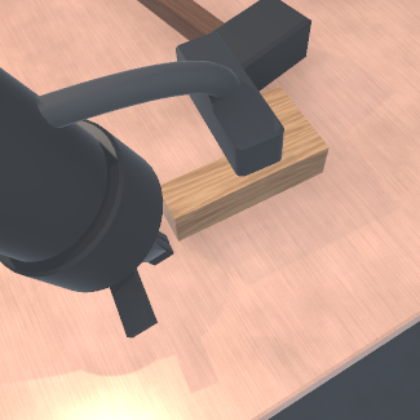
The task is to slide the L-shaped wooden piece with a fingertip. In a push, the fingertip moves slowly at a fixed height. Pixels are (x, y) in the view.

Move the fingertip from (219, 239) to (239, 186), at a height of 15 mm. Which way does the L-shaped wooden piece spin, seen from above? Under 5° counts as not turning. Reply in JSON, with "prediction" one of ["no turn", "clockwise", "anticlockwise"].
{"prediction": "clockwise"}
